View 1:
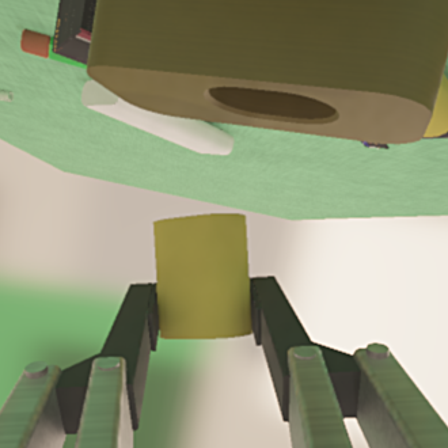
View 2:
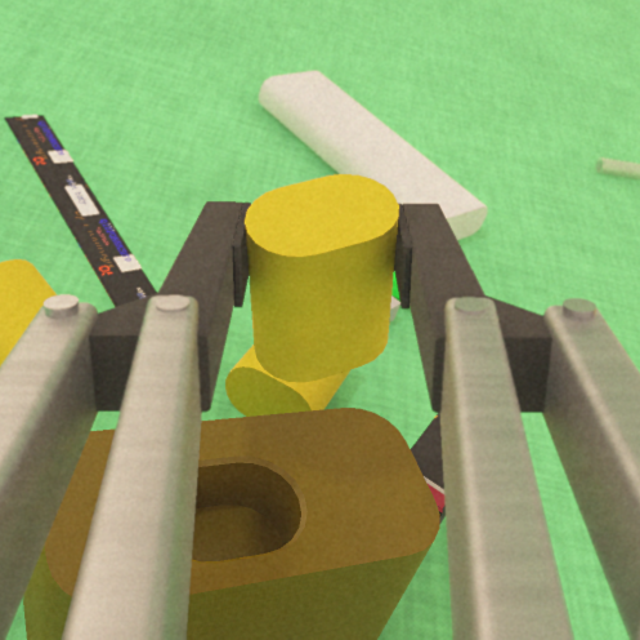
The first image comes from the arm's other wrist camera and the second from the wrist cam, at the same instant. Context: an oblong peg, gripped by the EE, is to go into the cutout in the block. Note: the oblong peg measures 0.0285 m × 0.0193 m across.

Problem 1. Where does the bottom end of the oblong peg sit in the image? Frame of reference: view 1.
[198, 219]

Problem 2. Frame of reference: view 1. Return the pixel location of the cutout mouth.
[269, 106]

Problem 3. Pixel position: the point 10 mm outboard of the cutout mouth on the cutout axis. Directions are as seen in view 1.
[261, 148]

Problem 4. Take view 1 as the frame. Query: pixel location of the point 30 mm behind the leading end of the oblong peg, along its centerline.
[204, 319]

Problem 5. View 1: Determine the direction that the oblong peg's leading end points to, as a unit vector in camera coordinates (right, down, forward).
[-0.06, -1.00, -0.04]

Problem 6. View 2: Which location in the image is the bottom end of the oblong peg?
[321, 339]

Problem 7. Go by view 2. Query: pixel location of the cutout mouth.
[228, 506]

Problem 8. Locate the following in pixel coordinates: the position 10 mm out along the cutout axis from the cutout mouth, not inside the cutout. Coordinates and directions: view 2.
[238, 476]

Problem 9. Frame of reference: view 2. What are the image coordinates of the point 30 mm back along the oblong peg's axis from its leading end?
[322, 232]

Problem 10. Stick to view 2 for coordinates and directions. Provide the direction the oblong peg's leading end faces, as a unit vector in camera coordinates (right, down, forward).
[-0.02, 0.72, 0.69]

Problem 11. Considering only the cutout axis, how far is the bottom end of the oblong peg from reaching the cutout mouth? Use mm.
30 mm

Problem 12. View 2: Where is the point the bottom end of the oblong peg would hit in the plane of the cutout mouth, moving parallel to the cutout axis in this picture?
[288, 431]

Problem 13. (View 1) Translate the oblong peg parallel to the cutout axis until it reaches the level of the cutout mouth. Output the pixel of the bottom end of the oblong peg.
[219, 118]

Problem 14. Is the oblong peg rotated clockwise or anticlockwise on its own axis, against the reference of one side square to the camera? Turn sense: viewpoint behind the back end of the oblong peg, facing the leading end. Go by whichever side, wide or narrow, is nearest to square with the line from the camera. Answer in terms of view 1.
anticlockwise

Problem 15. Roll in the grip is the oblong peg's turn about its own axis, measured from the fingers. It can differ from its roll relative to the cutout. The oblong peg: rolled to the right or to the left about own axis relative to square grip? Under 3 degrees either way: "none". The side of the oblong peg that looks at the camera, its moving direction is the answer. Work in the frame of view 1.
left

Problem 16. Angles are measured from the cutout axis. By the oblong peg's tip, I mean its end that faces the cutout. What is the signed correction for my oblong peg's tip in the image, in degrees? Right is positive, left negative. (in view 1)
15°

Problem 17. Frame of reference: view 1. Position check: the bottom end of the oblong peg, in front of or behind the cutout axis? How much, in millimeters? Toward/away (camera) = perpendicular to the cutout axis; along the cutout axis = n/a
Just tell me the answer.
behind, 22 mm

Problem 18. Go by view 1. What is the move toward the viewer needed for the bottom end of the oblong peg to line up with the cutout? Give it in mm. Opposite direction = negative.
+22

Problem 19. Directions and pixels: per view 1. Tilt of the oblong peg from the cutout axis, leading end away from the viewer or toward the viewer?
away

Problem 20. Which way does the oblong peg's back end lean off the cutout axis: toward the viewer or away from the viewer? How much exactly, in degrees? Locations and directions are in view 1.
toward, 6 degrees

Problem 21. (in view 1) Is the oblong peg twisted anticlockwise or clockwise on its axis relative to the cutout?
anticlockwise
